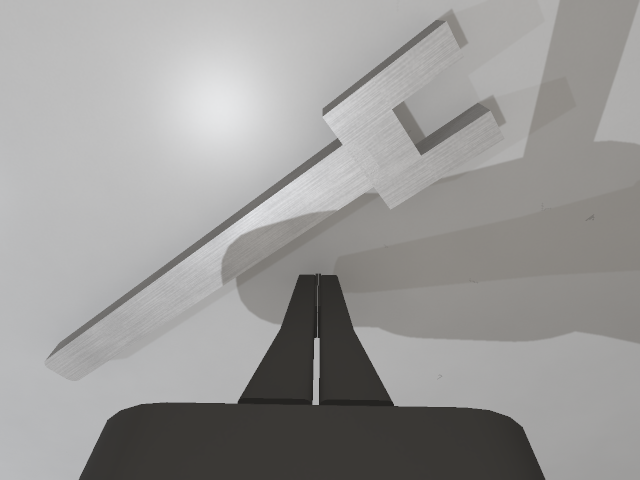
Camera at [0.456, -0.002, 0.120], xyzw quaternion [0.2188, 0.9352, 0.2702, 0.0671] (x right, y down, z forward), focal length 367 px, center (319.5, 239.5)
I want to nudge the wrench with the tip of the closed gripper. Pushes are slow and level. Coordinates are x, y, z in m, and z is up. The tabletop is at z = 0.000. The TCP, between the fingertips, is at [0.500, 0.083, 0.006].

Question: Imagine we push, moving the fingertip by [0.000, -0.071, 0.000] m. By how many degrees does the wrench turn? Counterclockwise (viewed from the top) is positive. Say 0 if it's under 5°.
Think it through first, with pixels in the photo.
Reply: The push goes from [317, 289] to [215, 131].
In the photo, it goes mostly up.
The center of mass is at [236, 244].
The push's line passes right of the center of mass.
Pushing up, right of the center of mass, turns it counterclockwise.
Answer: 25

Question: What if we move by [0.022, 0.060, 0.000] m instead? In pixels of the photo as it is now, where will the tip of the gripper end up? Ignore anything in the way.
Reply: [331, 389]

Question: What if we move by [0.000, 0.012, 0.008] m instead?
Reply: [331, 324]

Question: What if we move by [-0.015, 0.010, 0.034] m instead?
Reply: [370, 364]
